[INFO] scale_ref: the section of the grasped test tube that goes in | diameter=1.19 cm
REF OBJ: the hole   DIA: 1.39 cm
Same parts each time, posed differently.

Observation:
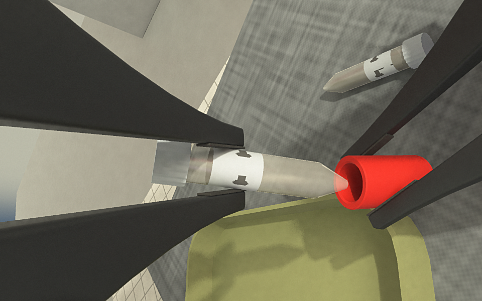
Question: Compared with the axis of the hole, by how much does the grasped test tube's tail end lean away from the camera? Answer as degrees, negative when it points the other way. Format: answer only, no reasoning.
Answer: 7

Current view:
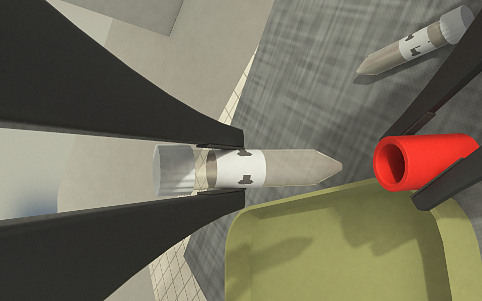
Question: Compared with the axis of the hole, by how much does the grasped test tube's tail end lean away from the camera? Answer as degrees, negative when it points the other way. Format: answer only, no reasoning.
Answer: -5

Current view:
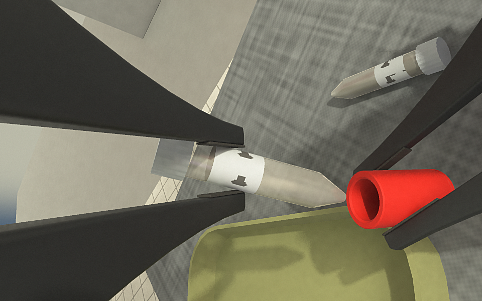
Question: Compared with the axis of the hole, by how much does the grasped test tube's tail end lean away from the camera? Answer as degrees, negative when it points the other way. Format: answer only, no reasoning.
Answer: 5

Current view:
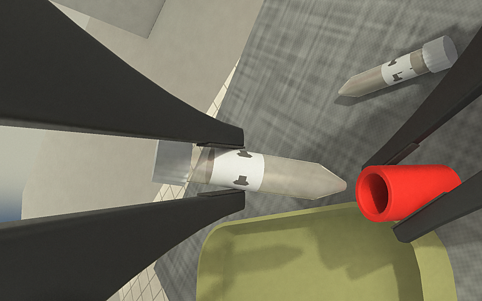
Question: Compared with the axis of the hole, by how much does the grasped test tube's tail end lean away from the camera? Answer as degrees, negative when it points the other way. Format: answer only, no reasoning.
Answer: 5

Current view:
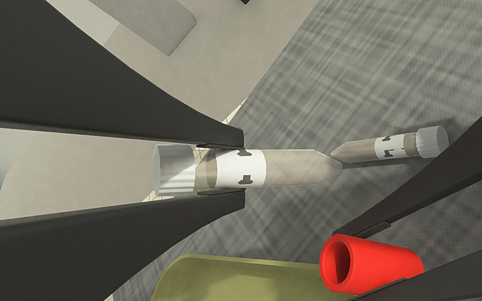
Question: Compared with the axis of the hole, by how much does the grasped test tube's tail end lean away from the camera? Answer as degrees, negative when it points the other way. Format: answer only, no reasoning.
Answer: 0
